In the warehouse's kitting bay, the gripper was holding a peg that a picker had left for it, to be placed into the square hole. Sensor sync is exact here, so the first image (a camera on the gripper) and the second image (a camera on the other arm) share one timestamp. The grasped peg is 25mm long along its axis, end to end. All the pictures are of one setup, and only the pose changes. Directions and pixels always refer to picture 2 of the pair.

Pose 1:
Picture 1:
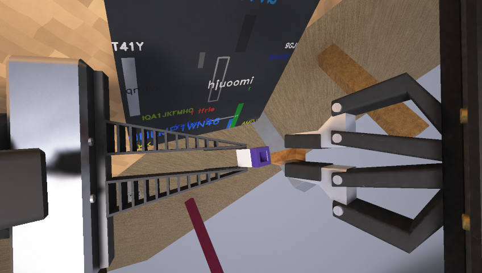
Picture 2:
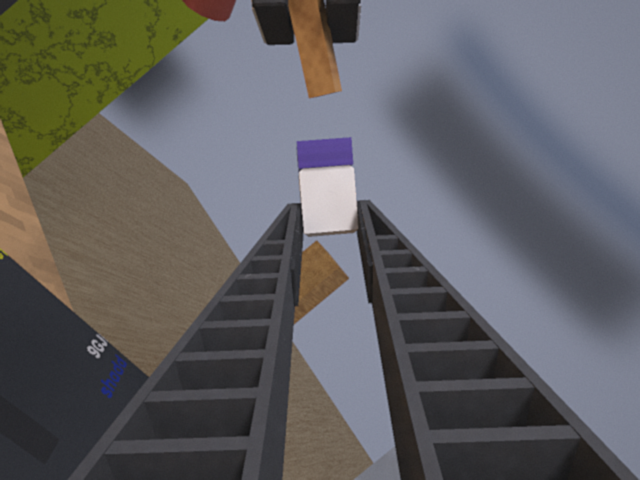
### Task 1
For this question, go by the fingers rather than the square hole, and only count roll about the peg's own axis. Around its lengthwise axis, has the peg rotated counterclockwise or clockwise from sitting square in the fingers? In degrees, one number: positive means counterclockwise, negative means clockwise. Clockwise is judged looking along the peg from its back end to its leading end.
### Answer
-14
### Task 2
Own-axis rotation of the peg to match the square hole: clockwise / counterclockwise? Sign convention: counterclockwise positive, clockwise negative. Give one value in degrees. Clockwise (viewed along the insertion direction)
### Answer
22
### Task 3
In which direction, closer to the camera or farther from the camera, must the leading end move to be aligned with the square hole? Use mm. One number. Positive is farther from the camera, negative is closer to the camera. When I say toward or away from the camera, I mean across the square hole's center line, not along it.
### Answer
1.0
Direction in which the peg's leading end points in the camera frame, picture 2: [0.22, 0.93, 0.29]

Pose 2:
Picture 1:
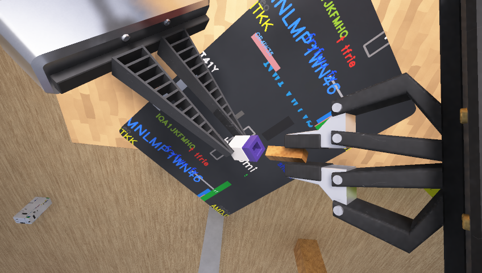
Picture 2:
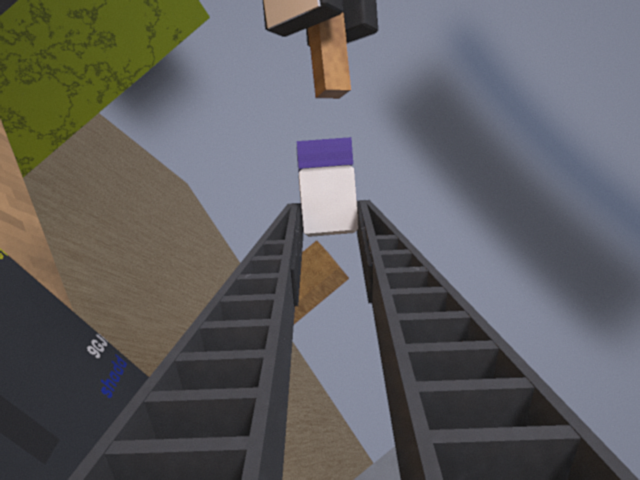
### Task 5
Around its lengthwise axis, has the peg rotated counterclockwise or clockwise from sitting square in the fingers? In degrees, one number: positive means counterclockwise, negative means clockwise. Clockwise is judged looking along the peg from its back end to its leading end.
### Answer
-30
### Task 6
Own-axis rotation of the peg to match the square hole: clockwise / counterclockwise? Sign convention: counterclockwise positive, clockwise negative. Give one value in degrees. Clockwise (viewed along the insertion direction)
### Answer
-19
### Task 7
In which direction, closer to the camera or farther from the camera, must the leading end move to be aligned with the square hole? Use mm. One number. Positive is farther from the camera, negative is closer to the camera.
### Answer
-0.4
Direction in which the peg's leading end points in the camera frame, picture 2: [0.11, 0.99, 0.02]

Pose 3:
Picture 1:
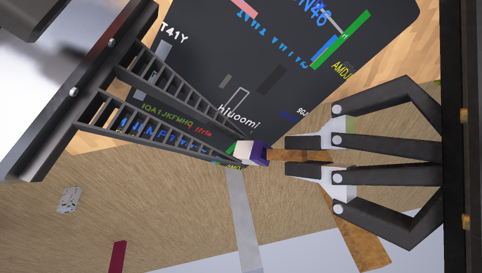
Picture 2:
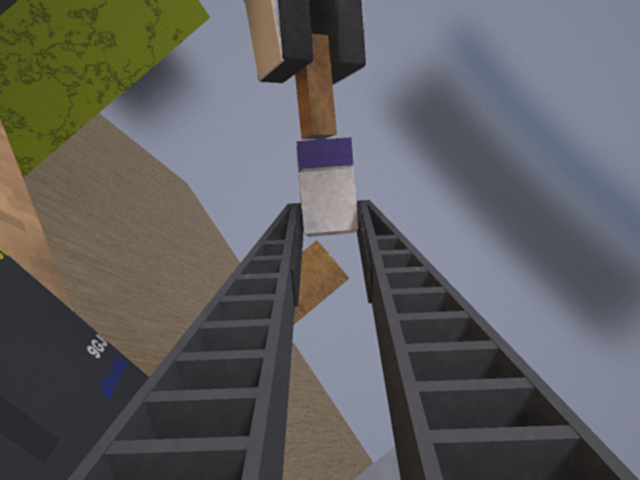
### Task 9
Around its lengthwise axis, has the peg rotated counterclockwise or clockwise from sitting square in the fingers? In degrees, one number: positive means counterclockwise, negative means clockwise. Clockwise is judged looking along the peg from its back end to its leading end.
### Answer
0
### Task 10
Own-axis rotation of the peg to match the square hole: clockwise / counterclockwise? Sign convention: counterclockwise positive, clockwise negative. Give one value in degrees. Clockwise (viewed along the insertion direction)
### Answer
-24
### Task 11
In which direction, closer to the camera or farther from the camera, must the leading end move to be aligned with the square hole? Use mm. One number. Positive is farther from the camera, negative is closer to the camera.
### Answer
-2.1
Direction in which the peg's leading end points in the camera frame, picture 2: [0.10, 0.99, 0.08]

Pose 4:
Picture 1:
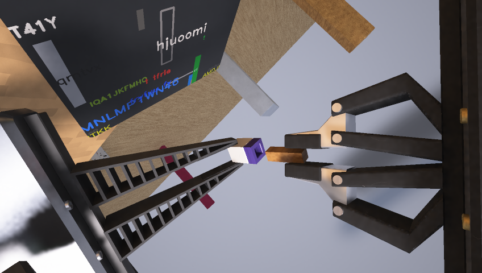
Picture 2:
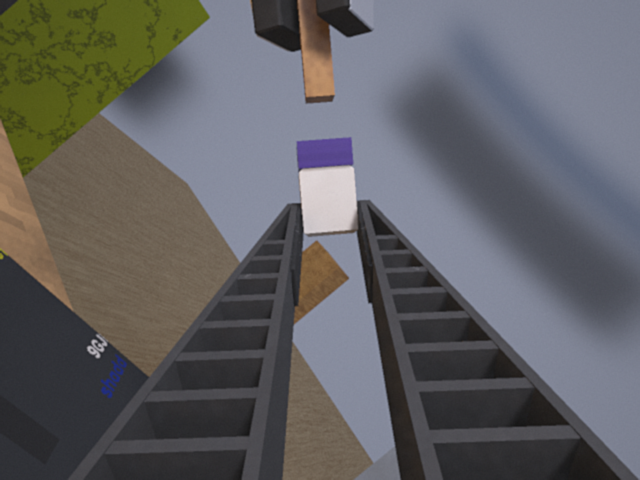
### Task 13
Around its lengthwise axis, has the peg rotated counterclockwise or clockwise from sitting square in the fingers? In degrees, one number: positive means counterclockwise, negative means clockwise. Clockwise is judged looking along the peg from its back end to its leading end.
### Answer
28
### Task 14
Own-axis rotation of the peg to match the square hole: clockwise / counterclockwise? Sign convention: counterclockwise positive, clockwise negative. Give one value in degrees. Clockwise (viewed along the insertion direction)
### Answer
0
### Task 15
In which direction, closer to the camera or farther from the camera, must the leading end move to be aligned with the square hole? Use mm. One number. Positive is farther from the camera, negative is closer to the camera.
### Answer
3.0
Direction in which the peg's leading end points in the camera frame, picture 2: [0.08, 0.99, 0.08]

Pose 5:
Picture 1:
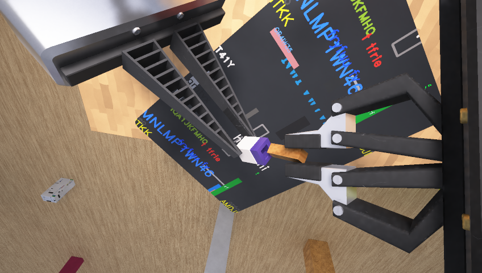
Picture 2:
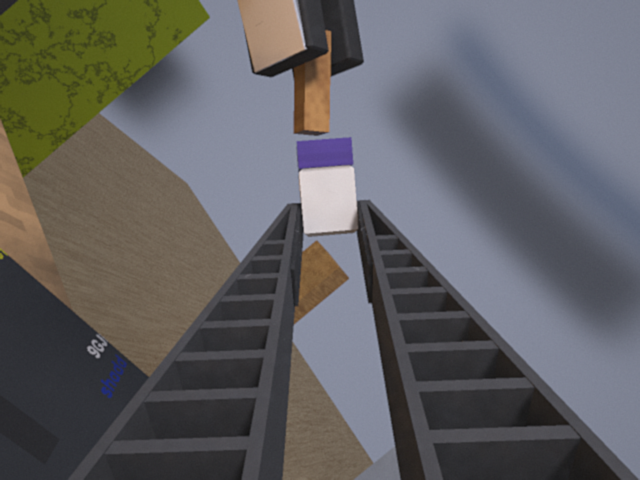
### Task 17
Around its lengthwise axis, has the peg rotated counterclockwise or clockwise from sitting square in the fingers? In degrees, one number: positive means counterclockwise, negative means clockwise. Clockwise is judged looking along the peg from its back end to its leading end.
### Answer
-28
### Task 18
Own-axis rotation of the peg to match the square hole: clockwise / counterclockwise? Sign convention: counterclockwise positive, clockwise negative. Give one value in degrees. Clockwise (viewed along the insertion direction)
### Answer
-23
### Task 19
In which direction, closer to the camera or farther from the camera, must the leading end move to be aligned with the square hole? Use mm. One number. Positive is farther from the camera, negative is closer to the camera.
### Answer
-0.4
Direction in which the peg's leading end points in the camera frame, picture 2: [-0.01, 1.00, 0.08]

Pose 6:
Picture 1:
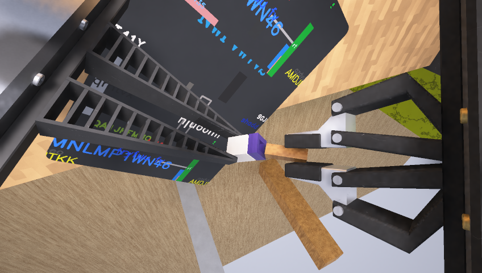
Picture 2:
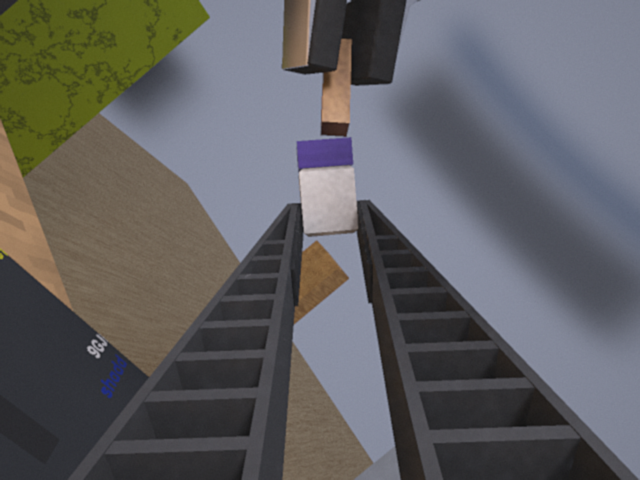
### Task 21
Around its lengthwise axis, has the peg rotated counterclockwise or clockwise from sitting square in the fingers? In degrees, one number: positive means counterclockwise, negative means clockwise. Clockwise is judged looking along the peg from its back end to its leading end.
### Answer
-24
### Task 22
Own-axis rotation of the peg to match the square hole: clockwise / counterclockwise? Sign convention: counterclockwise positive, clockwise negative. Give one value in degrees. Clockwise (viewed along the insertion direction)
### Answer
0
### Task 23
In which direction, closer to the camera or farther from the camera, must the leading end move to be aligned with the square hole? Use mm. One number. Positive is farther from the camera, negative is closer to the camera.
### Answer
0.3
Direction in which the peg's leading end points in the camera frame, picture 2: [-0.03, 0.96, -0.27]
